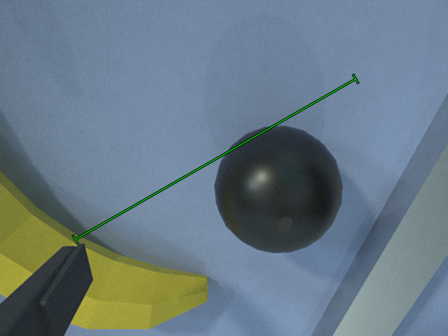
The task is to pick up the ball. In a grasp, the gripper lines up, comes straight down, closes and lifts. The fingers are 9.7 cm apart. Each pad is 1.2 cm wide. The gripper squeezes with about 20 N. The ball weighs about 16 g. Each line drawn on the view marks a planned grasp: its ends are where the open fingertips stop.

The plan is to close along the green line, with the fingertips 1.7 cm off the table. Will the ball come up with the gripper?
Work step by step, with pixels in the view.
Open fingertips: (75, 239) and (355, 78)
Way in: clear.
The fingers overlap it by 1.6 cm from their tips.
They only catch its edge, so the first finger pushes it aside.
Answer: No.
